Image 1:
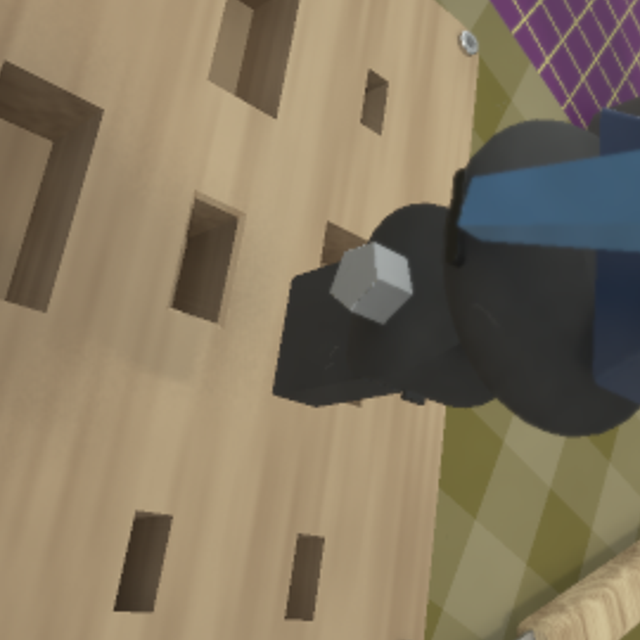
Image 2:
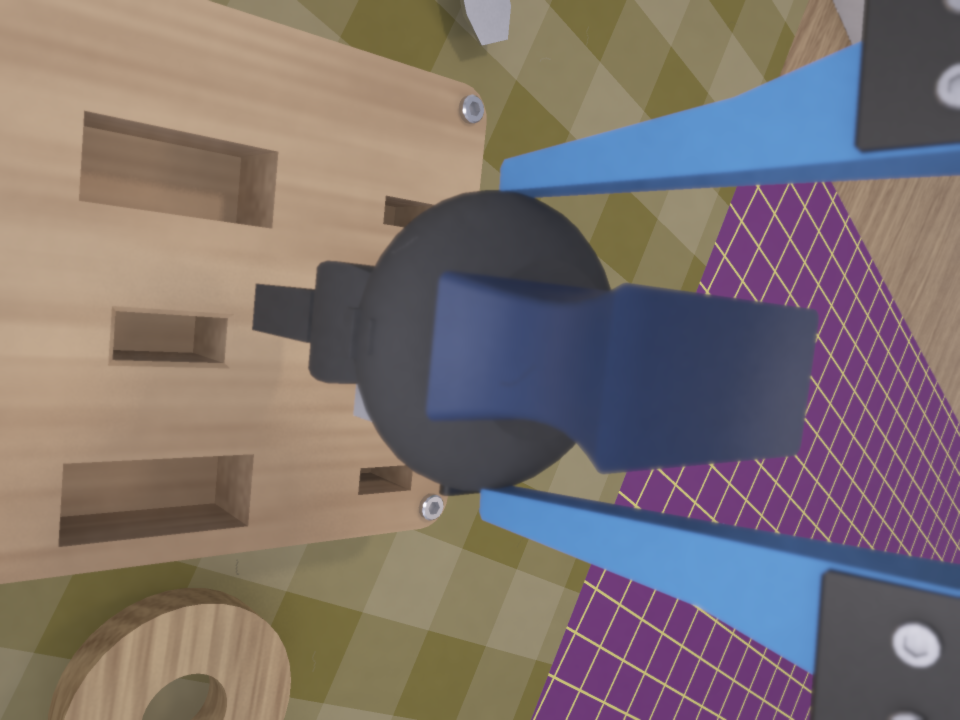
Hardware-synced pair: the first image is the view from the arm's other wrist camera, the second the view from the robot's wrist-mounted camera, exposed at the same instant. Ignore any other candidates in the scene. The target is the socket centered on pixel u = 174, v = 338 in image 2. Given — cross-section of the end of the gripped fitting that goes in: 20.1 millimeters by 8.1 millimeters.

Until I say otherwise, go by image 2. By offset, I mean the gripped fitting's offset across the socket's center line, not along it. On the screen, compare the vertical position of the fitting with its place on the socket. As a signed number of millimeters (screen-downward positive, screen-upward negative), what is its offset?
-10.5 mm

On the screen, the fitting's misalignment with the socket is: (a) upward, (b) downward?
(a) upward

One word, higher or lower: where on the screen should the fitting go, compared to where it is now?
lower

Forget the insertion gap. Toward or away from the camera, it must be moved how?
Toward the camera
